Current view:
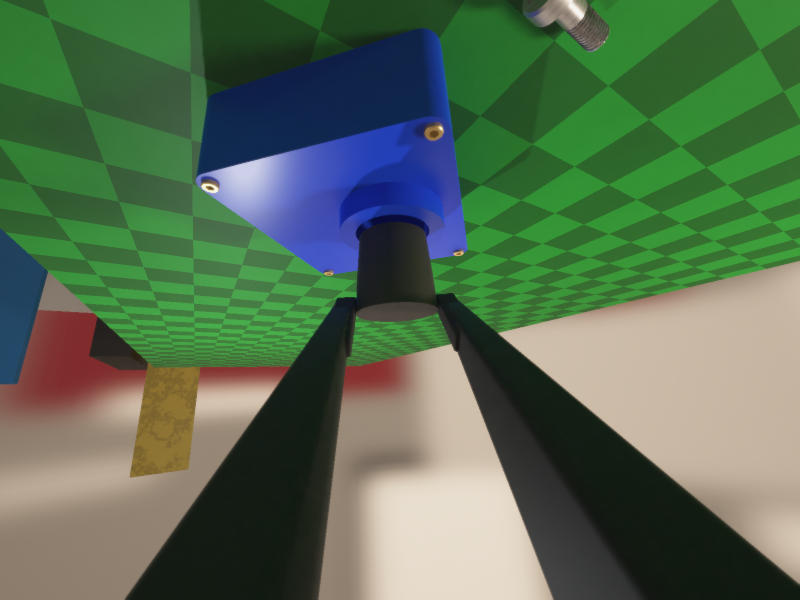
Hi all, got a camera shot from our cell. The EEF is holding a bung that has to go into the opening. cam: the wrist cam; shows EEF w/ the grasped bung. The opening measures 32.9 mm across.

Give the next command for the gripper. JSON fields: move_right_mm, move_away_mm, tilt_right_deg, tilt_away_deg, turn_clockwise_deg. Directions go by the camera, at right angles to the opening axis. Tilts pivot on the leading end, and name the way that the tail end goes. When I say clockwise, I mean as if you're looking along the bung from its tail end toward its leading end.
{"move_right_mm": 0.0, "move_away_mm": 0.0, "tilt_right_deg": 0, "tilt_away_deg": 0, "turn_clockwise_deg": 0}
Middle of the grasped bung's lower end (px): x=392, y=238
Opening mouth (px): x=392, y=234
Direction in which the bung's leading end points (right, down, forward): [-0.06, -0.96, 0.28]
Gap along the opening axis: 2.3 mm
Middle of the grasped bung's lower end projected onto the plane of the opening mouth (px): x=392, y=234
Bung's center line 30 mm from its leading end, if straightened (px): x=396, y=303
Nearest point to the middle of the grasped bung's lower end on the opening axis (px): x=392, y=238
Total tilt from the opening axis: 0 degrees
